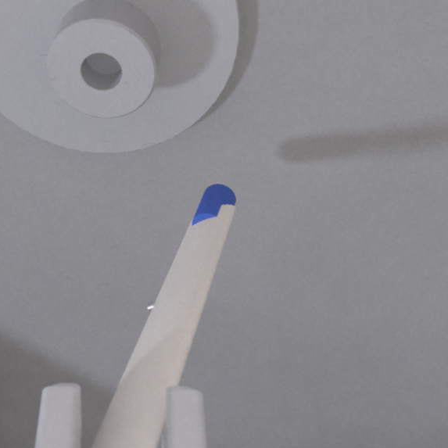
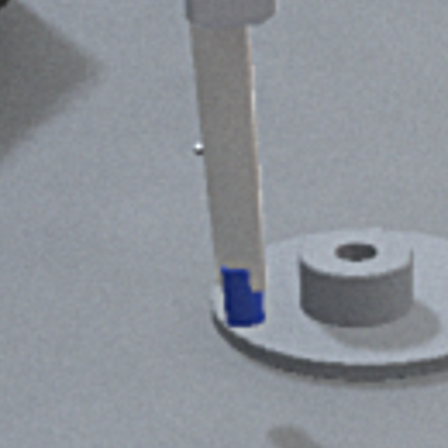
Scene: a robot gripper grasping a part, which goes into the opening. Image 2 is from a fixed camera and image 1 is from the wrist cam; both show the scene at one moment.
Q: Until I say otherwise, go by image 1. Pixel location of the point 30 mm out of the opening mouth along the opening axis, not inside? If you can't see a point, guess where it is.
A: (66, 194)
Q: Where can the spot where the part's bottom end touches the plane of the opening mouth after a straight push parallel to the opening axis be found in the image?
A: (220, 193)
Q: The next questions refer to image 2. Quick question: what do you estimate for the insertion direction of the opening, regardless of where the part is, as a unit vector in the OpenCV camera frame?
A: [0.02, 0.95, 0.32]
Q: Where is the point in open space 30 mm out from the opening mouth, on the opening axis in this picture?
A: (354, 60)
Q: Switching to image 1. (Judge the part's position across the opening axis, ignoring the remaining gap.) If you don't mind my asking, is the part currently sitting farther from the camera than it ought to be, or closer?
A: farther
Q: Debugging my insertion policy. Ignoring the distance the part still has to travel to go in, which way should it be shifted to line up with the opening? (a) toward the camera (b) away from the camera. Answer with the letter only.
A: a
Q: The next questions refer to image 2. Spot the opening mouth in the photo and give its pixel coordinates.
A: (355, 252)
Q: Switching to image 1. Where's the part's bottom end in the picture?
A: (220, 196)
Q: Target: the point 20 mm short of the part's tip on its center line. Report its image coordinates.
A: (188, 278)
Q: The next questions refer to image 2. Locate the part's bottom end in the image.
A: (245, 322)
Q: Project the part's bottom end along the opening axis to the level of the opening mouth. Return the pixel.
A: (245, 327)
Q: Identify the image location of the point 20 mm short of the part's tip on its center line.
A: (233, 181)
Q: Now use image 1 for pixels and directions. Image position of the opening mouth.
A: (101, 72)
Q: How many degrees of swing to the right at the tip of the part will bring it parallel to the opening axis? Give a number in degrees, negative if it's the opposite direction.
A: -12
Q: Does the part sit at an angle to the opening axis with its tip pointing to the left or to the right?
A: right
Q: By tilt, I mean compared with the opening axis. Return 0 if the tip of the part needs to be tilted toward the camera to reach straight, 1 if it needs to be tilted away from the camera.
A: 1
